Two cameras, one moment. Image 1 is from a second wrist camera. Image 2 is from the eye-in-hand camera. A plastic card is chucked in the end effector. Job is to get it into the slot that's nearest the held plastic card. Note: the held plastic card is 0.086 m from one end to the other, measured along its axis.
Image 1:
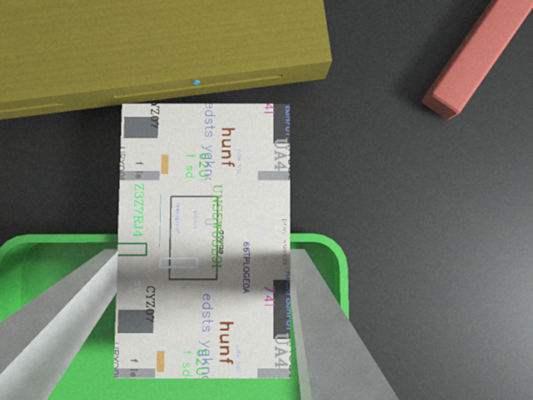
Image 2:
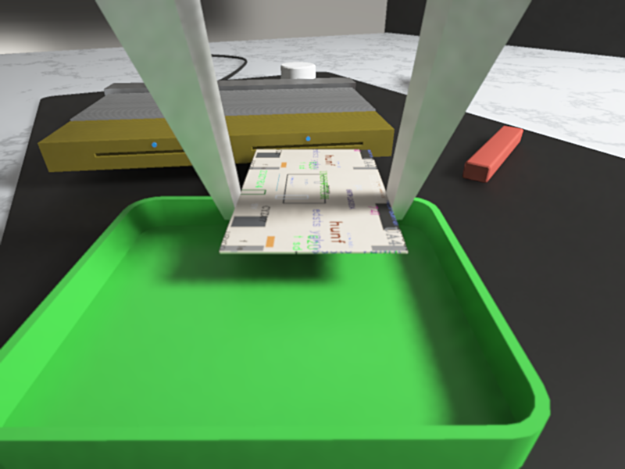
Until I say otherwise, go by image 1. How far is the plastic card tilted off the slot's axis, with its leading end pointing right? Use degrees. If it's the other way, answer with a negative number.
7
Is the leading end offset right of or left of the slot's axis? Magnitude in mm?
Right, 2 mm
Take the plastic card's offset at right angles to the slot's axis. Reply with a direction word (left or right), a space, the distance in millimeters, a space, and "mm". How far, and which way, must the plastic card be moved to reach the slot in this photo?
left 2 mm
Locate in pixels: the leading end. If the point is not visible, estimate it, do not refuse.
(206, 103)
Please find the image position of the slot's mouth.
(198, 86)
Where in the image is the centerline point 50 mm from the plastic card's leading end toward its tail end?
(203, 259)
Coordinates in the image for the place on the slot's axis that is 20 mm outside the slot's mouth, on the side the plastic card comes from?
(205, 146)
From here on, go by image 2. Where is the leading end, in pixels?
(313, 150)
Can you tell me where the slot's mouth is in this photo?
(308, 146)
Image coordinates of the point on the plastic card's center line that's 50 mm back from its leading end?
(313, 196)
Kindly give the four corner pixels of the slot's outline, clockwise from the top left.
(254, 147), (360, 142), (360, 145), (254, 149)
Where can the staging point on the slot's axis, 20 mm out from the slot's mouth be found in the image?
(313, 161)
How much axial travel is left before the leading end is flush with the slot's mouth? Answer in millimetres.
6 mm
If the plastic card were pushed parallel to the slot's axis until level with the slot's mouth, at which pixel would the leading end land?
(311, 146)
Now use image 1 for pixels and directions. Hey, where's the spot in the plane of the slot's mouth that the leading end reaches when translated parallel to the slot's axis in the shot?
(203, 85)
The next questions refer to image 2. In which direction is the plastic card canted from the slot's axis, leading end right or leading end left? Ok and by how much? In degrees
Right, 7°
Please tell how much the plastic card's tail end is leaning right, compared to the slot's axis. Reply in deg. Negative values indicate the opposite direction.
-7
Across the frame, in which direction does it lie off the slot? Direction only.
right
